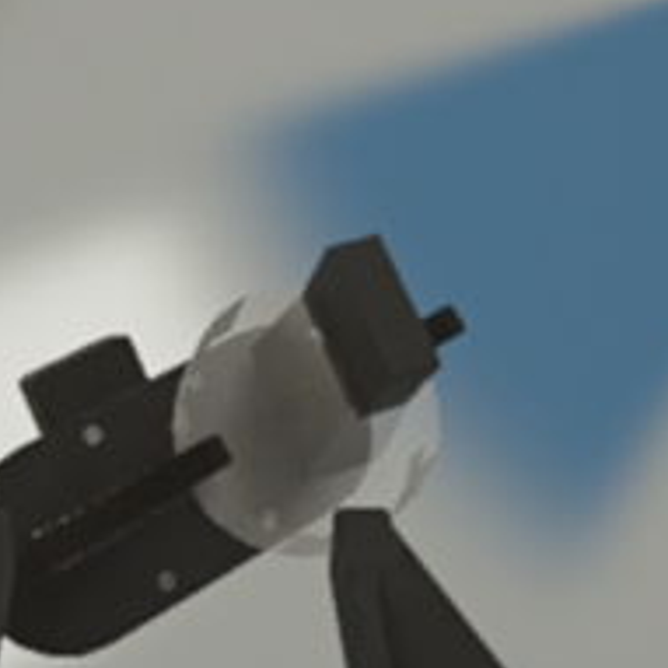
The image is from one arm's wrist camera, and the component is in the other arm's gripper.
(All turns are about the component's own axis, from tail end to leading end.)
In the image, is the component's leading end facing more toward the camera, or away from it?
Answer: toward

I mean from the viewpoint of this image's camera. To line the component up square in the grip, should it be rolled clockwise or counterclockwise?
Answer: counterclockwise
